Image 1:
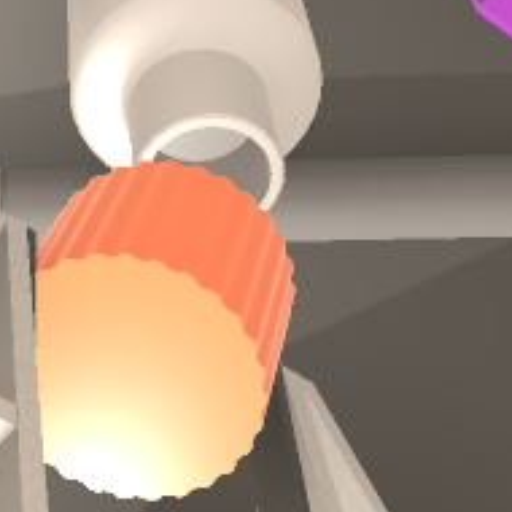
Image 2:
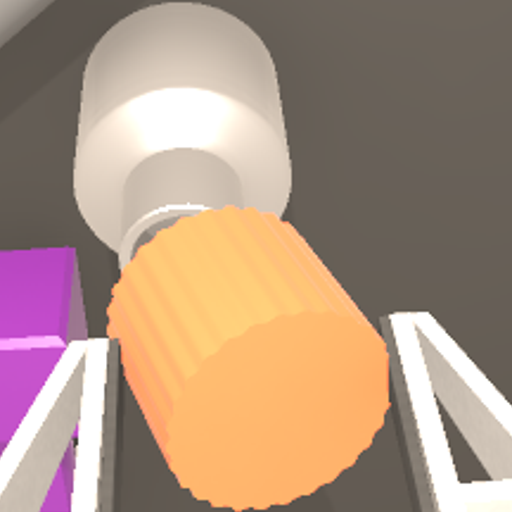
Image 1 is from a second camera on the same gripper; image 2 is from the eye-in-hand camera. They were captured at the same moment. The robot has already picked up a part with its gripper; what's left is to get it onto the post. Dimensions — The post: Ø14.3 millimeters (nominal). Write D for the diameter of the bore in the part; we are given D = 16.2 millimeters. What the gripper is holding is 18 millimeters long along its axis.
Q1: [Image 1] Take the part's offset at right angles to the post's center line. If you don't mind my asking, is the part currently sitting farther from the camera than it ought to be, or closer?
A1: farther

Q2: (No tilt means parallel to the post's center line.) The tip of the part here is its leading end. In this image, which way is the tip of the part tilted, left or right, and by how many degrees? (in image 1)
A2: Right, 14 degrees

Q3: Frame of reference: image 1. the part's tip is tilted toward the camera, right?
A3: no

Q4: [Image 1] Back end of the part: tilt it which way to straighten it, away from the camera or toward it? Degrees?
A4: Away from the camera, 13°

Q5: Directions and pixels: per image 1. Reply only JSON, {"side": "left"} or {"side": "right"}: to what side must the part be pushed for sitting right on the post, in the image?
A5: {"side": "right"}
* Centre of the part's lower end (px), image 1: (169, 274)
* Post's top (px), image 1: (209, 178)
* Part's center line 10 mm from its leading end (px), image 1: (145, 331)
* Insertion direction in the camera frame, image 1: [0.00, -0.54, 0.84]
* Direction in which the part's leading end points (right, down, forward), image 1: [0.26, -0.36, 0.89]
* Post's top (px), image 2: (184, 260)
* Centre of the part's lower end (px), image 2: (212, 302)
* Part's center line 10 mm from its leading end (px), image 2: (250, 362)
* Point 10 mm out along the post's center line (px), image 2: (185, 318)
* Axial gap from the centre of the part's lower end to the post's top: 12 mm
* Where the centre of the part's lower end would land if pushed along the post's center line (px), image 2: (208, 230)
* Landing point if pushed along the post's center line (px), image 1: (160, 190)
